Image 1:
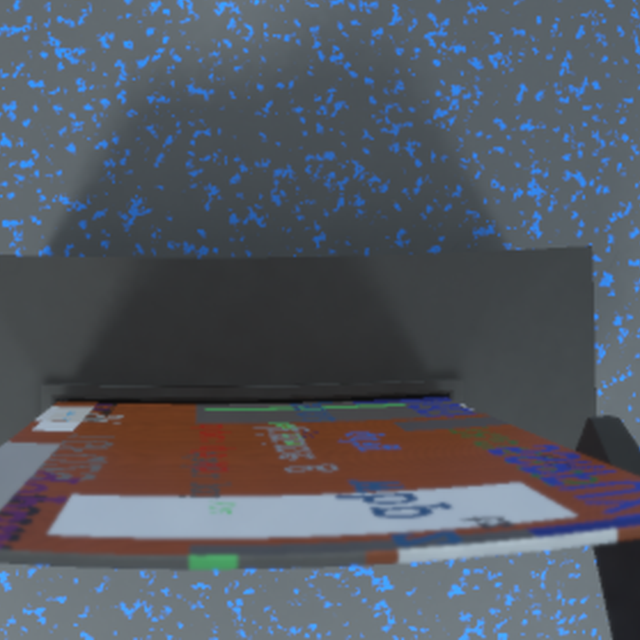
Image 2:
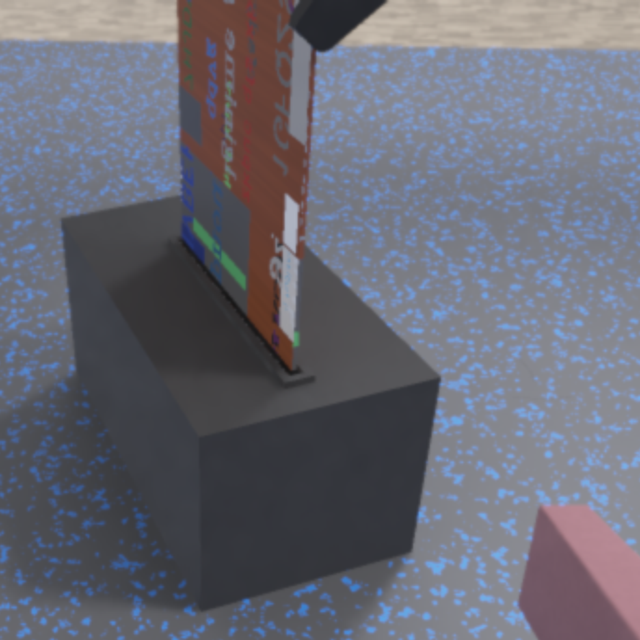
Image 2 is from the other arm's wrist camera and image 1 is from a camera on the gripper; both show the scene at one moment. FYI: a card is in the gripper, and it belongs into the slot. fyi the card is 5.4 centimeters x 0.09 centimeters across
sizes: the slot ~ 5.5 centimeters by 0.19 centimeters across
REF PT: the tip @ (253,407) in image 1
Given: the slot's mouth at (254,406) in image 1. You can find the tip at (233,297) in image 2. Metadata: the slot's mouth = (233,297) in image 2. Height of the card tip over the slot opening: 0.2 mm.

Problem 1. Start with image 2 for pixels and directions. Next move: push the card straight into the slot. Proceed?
Yes. It's lined up and straight, so guide it straight in.
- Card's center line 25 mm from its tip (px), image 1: (263,430)
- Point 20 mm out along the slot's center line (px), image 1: (262,424)
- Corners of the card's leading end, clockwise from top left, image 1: (67,402), (436,397), (436,403), (67,408)
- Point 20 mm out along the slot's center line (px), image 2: (234,200)
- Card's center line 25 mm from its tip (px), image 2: (235,173)
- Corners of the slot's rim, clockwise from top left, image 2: (179,238), (187,237), (299,370), (289,372)
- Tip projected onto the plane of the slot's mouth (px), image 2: (233,297)
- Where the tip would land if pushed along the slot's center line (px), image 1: (253,406)
